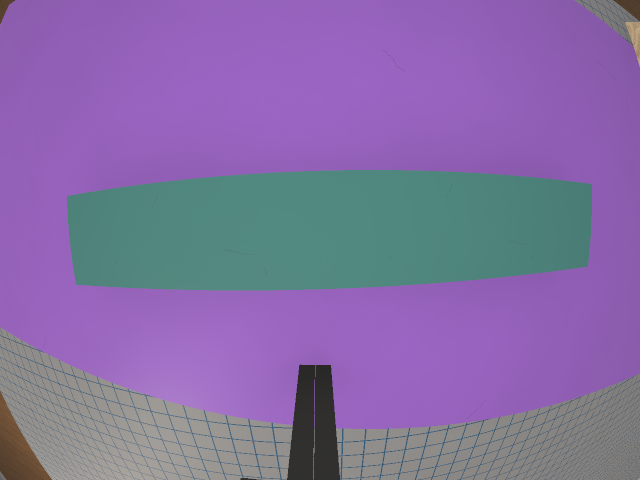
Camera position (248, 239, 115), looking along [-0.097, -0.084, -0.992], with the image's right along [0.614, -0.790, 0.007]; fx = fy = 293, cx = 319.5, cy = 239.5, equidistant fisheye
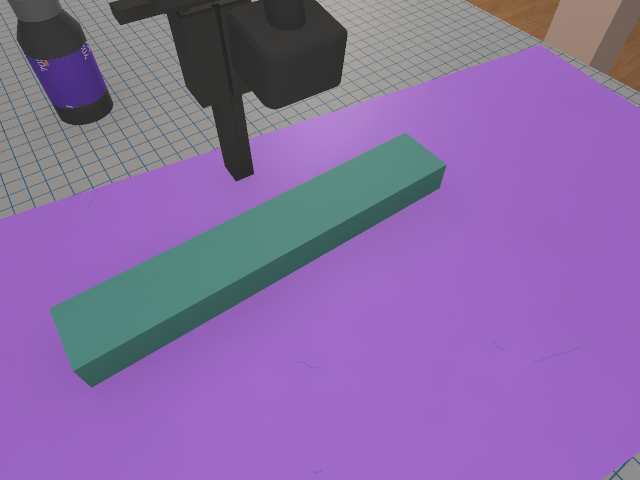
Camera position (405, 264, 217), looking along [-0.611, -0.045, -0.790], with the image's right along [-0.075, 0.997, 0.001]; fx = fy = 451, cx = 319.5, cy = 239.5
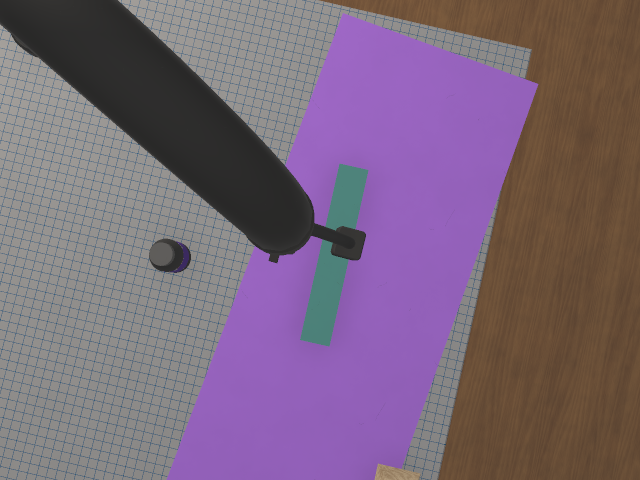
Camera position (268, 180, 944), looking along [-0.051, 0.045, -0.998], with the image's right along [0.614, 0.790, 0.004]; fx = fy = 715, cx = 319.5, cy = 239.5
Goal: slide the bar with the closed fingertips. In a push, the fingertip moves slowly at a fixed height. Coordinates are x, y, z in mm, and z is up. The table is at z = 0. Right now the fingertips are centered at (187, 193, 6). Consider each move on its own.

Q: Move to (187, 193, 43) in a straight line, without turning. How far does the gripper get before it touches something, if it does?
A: All the way

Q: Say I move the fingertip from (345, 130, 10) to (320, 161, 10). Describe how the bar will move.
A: It slides along with almost no turn.

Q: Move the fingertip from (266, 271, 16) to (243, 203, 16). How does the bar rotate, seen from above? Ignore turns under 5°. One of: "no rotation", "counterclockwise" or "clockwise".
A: no rotation

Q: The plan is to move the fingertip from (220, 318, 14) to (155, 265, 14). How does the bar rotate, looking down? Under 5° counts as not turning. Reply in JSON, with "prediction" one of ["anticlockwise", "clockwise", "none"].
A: {"prediction": "anticlockwise"}

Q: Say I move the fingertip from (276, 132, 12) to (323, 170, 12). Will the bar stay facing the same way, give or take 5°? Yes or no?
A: No

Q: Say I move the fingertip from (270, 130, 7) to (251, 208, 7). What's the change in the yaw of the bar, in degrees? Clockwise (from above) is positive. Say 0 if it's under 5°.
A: -9

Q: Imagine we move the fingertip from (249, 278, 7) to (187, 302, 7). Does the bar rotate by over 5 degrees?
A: Yes

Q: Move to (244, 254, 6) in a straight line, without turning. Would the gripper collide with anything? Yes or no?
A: Yes

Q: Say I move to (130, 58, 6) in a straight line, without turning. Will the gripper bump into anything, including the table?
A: Yes

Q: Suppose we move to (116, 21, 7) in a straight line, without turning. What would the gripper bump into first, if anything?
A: The bottle
